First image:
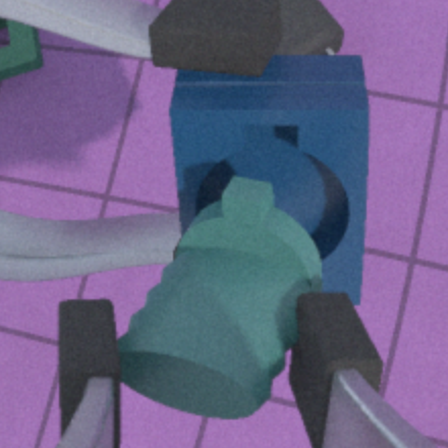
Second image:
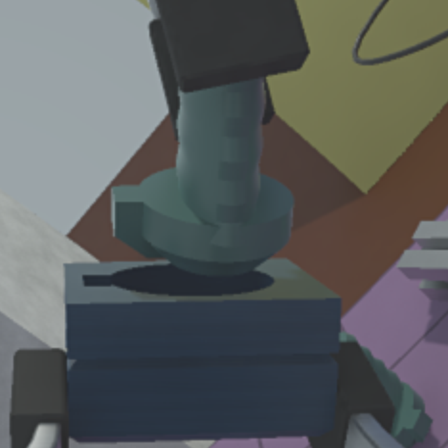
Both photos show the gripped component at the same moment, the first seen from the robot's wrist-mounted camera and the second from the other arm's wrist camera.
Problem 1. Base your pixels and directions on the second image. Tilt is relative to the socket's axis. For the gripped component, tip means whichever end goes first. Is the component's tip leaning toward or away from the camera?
It's leaning away from the camera.
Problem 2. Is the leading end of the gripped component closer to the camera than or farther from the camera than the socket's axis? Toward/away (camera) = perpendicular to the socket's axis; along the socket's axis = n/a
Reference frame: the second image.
Closer
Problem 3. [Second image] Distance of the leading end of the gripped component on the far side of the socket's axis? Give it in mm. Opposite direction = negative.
-1.2
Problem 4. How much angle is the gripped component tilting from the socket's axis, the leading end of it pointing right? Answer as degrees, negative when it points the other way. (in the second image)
-3
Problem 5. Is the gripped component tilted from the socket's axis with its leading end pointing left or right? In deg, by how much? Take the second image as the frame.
3 degrees left
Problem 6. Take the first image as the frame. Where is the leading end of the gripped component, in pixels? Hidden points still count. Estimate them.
(262, 243)
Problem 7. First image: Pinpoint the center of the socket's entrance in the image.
(272, 212)
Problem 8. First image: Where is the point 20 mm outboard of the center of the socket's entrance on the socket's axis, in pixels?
(269, 279)
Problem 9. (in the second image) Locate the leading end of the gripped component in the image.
(212, 252)
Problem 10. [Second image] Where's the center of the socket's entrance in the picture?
(190, 278)
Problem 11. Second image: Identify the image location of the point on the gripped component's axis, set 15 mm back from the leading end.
(217, 171)
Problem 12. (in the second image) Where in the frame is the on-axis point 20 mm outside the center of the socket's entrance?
(189, 164)
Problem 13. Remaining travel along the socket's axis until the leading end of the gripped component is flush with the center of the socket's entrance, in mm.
4.9 mm
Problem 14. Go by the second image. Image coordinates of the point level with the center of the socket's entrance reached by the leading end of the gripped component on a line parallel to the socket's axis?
(212, 280)
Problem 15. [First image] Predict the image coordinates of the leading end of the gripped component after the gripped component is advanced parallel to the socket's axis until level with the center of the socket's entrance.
(263, 228)
